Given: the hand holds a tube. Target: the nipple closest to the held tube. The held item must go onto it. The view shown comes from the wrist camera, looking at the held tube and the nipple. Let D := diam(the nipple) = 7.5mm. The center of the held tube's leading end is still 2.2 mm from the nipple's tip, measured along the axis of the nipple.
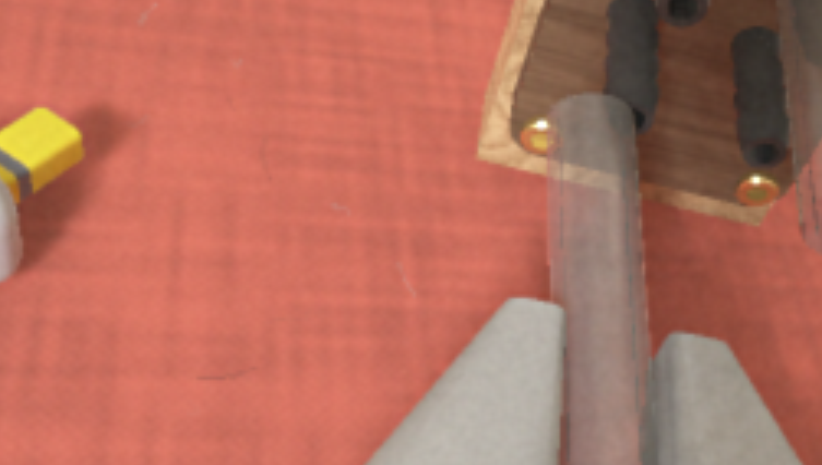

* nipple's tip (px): x=630, y=119
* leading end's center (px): x=589, y=119
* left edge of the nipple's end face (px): x=608, y=118
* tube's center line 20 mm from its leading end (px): x=596, y=257
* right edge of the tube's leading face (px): x=633, y=117
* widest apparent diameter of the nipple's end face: 46 px
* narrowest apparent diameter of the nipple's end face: 33 px
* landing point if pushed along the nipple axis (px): x=590, y=107
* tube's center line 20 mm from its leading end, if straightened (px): x=583, y=239

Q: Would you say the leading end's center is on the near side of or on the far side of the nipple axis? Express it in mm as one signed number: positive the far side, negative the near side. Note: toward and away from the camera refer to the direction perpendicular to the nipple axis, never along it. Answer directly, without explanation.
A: -1.8

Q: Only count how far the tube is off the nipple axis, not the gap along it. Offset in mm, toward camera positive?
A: 1.8 mm

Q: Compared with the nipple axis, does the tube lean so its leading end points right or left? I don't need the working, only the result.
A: left

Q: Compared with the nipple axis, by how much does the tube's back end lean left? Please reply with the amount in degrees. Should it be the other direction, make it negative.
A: -5

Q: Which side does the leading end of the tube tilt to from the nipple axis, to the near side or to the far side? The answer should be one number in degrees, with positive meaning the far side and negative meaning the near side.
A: -10
